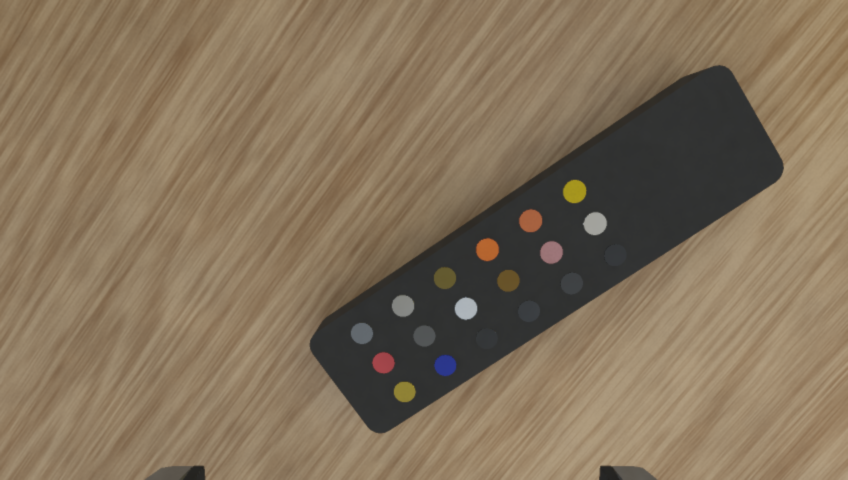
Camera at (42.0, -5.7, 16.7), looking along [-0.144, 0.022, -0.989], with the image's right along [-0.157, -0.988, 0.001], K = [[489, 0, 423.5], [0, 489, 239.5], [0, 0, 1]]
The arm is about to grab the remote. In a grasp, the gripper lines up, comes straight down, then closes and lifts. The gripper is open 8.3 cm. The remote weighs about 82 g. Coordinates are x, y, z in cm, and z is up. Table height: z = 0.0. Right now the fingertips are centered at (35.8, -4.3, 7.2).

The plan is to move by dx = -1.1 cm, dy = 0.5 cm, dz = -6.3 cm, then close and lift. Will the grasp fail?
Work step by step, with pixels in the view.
Open fingertips: (278, 390) and (520, 390)
Their height above the table: 0.8 cm
Way in: clear.
The fingers overlap it by 0.8 cm from their tips.
They meet a corner or a slope.
That's too steep for friction to hold.
Answer: Yes.
